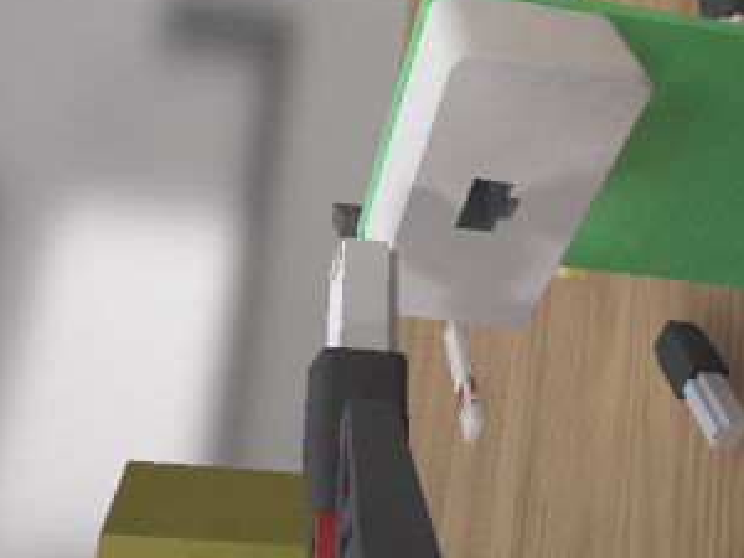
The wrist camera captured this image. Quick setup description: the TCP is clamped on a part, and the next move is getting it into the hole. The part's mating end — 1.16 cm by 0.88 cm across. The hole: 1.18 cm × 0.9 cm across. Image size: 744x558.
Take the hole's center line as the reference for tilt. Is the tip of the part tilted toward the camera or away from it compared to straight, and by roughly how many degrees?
Toward the camera, 20°

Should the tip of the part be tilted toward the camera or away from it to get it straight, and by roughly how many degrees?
Away from the camera, 20°

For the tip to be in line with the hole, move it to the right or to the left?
right

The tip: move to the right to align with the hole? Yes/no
yes

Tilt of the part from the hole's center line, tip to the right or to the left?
right

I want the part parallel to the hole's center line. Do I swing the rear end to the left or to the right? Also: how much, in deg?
6 degrees right

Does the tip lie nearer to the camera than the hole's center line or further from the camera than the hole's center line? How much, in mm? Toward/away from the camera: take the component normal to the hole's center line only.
5 mm nearer

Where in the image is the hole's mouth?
(484, 205)

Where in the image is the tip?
(359, 251)

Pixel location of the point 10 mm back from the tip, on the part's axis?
(357, 320)

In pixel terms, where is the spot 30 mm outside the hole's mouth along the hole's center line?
(528, 383)

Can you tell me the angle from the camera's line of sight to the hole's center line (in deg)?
49

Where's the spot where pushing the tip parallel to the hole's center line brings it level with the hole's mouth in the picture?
(357, 201)

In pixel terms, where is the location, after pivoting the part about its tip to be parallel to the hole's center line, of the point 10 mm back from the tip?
(361, 309)
